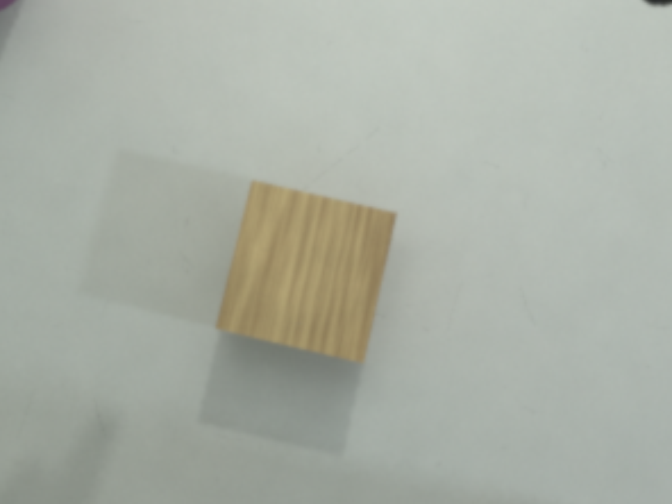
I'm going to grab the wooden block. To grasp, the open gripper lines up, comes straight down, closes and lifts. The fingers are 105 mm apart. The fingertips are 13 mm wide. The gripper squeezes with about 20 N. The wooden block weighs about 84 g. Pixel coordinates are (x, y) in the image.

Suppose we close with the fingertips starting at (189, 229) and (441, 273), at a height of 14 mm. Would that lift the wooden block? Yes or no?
Yes
